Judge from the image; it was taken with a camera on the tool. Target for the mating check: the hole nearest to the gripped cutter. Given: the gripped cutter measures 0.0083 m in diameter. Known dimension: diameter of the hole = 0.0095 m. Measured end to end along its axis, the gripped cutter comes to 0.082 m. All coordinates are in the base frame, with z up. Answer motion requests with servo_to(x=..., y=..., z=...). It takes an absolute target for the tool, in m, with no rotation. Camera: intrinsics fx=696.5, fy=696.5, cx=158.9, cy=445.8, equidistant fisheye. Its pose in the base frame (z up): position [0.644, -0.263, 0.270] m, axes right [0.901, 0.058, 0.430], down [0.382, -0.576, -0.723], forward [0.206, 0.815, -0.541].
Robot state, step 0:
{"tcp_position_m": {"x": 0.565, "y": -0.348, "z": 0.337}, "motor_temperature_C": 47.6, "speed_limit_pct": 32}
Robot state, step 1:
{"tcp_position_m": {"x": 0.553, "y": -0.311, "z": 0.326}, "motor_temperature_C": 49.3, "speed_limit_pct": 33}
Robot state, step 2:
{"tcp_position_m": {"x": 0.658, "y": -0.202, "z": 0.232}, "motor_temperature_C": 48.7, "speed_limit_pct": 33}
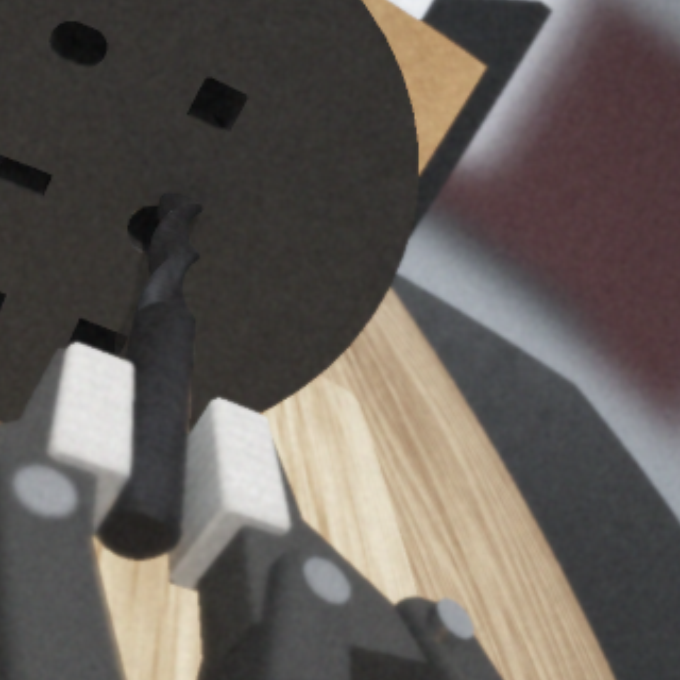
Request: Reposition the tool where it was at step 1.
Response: servo_to(x=0.553, y=-0.311, z=0.326)
